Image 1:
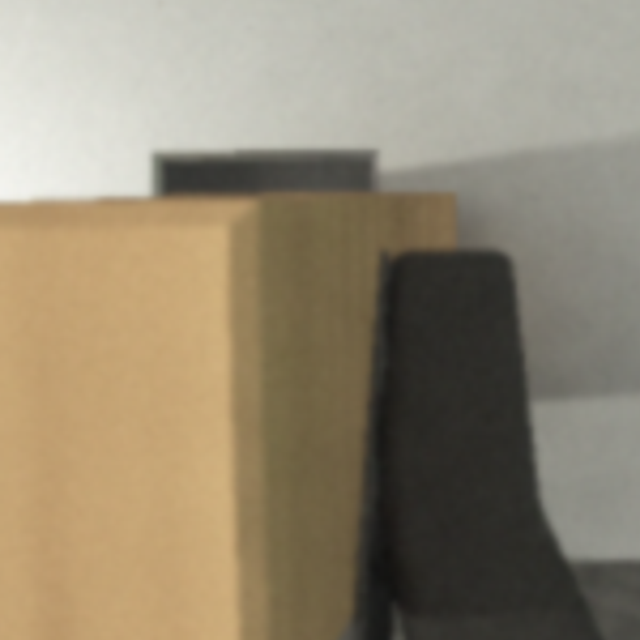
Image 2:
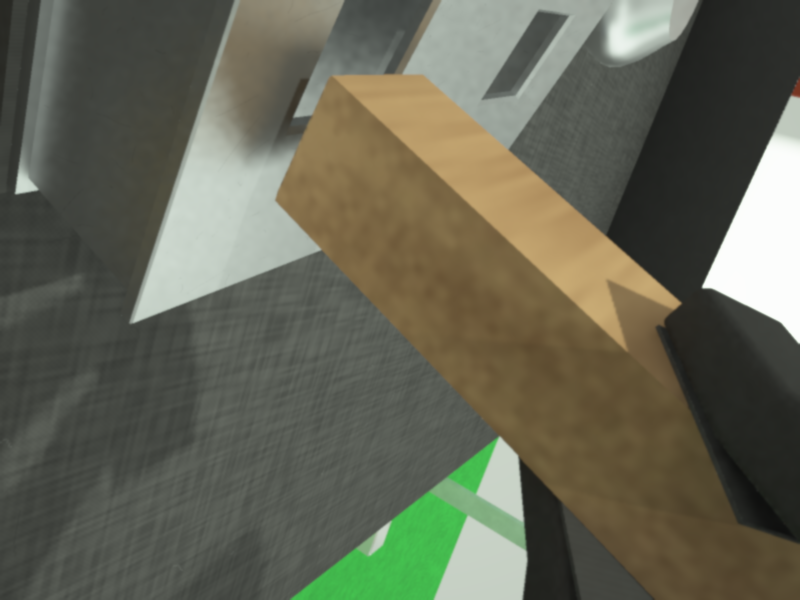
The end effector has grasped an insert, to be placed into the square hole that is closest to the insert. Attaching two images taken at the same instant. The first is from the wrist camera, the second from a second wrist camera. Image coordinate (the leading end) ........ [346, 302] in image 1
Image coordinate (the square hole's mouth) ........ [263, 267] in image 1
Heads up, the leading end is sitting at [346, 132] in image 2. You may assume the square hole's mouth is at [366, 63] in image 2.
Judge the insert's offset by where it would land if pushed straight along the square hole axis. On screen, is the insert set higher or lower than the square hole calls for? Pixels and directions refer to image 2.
lower
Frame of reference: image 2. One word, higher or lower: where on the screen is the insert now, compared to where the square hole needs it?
lower
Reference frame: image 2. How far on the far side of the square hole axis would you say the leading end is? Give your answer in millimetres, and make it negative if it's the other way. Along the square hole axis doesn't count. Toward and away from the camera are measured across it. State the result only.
0.9
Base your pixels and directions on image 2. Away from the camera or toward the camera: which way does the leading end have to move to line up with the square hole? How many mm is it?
0.9 mm toward
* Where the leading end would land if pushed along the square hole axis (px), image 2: [328, 116]
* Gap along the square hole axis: 4.6 mm
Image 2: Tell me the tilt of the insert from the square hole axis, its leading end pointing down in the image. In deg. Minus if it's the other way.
-1
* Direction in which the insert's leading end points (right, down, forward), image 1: [0.01, -0.09, 1.00]
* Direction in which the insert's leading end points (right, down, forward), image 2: [-0.67, -0.70, 0.25]
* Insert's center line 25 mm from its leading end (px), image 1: [309, 321]
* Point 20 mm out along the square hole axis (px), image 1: [226, 268]
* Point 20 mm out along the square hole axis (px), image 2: [450, 137]
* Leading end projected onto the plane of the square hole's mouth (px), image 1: [352, 301]
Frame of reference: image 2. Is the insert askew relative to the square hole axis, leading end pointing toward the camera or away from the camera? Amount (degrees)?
2° away
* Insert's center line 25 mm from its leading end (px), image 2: [445, 228]
